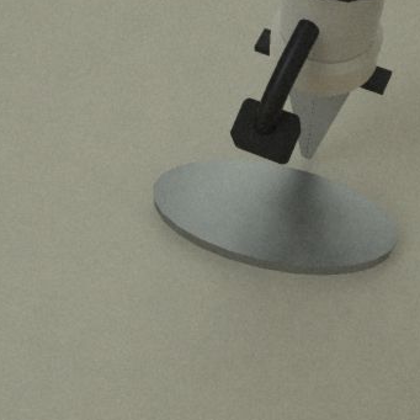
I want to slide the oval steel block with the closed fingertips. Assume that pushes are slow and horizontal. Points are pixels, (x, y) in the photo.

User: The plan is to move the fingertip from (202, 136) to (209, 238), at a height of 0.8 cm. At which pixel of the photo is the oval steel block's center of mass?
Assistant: (272, 215)

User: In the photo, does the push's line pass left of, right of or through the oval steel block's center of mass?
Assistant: Left of it

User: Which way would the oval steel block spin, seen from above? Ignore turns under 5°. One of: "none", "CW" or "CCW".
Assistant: CCW
